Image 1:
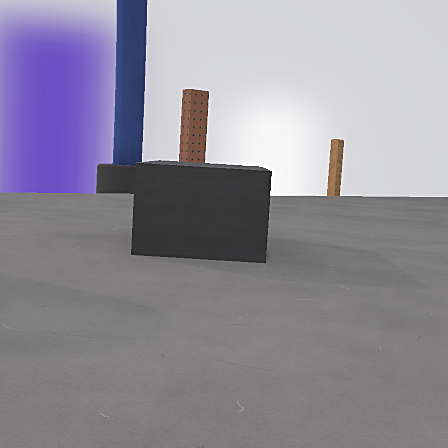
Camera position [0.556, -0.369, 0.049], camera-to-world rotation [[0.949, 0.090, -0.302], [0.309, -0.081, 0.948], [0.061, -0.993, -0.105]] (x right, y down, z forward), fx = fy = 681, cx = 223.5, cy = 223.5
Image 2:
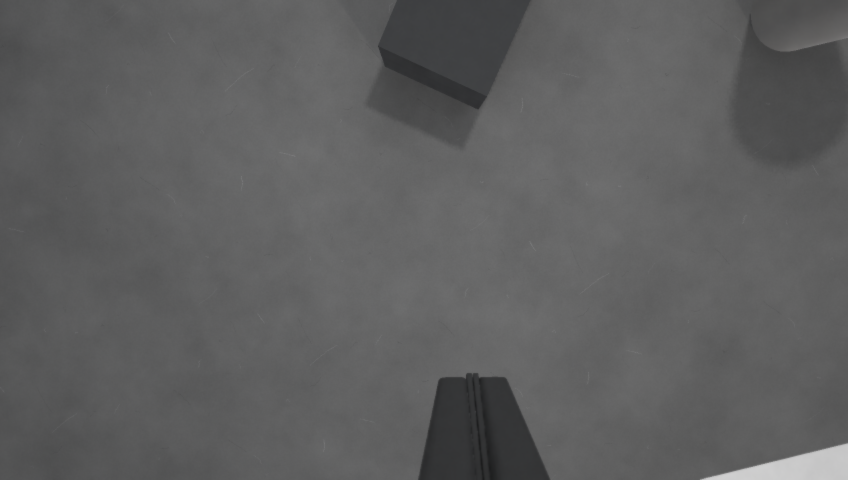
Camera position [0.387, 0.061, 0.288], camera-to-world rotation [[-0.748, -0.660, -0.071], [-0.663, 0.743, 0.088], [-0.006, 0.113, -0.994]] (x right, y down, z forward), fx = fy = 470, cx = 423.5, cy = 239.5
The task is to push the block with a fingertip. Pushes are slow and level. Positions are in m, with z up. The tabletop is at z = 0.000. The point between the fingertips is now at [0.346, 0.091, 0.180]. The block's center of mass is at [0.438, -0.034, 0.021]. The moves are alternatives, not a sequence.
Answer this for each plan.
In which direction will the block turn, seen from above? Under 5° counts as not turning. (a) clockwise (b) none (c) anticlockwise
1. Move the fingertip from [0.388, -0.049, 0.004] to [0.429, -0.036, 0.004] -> b
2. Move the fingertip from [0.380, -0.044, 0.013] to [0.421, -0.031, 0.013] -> a
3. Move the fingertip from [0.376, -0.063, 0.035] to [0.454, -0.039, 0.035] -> c
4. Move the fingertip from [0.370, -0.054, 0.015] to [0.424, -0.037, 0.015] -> b
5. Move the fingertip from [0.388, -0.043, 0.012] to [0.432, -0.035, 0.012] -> b
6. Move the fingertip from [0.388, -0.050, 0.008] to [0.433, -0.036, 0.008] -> b
